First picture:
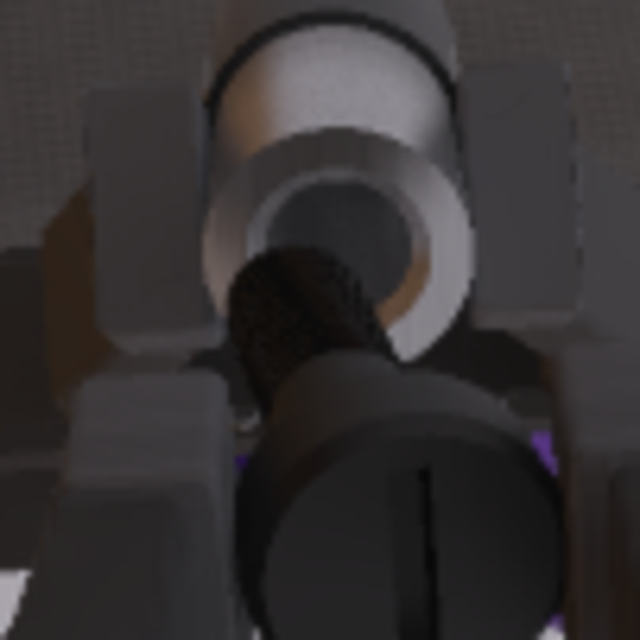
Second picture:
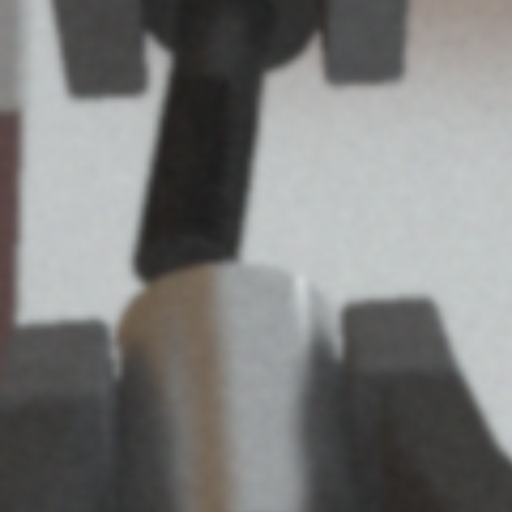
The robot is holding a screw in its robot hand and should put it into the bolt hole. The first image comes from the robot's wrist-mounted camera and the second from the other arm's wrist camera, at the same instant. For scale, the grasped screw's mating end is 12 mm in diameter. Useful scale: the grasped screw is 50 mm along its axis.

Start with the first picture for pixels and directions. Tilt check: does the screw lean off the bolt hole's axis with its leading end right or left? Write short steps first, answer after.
Leading end at (292, 304)
50 mm back along its center line: (414, 571)
If it were straight, that would be at (288, 593)
The difference has a component of 126.4 px right
At about 15.01 px/mm, that's 126.4 / 15.01 = 8.4 mm
Its rear end leans asin(8.4 / 50) = 10° that way, so its leading end points left
Answer: Left
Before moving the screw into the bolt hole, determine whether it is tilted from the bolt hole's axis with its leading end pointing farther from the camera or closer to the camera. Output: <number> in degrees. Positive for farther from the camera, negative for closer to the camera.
1
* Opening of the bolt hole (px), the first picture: (339, 255)
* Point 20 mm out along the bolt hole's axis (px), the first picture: (341, 347)
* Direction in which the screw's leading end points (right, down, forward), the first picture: [-0.28, -0.43, 0.86]
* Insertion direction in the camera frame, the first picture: [-0.11, -0.46, 0.88]
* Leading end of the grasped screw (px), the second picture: (184, 273)
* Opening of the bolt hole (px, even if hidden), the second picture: (226, 331)
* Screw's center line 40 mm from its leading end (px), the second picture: (225, 21)
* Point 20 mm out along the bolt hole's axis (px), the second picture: (216, 190)
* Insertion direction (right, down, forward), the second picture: [0.13, 0.81, -0.57]
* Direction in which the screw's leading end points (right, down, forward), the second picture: [-0.04, 0.80, -0.59]
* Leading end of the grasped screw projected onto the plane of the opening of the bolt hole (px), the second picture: (187, 327)
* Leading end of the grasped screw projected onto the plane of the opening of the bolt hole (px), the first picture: (292, 272)
